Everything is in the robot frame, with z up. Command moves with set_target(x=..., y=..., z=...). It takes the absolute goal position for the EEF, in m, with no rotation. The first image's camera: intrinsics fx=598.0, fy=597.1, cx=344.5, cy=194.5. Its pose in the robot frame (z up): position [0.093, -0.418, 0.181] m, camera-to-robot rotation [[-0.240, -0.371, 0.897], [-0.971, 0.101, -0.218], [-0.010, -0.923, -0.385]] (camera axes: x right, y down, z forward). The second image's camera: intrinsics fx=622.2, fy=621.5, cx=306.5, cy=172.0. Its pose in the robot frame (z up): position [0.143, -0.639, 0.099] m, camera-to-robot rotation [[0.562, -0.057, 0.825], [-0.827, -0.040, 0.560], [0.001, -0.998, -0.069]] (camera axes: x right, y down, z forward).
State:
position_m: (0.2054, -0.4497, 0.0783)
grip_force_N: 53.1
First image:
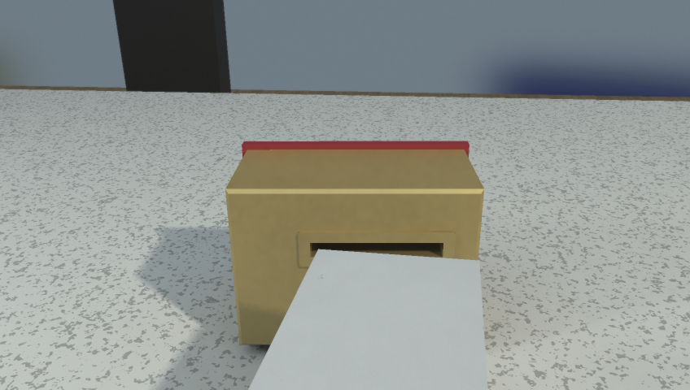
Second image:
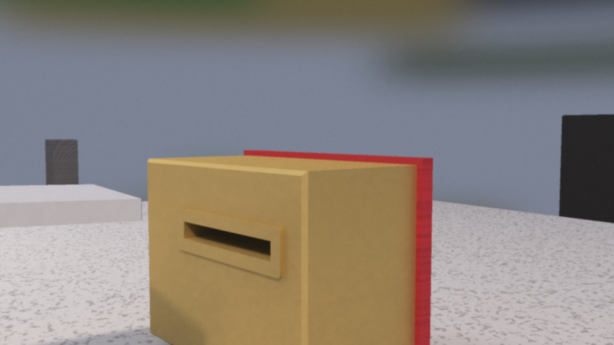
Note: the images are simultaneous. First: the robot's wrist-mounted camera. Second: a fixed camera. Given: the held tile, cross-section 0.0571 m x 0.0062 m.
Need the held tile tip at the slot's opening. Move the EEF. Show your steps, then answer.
Now at (0.2054, -0.4497, 0.0783)
Move by (0.0439, -0.0058, -0.0184)
x: 0.2054 + 0.0439 = 0.2493
y: -0.4497 - 0.0058 = -0.4555
z: 0.0783 - 0.0184 = 0.0599
Answer: set_target(x=0.2493, y=-0.4555, z=0.0599)
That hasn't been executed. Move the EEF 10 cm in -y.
set_target(x=0.2054, y=-0.5497, z=0.0783)
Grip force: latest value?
53.1 N
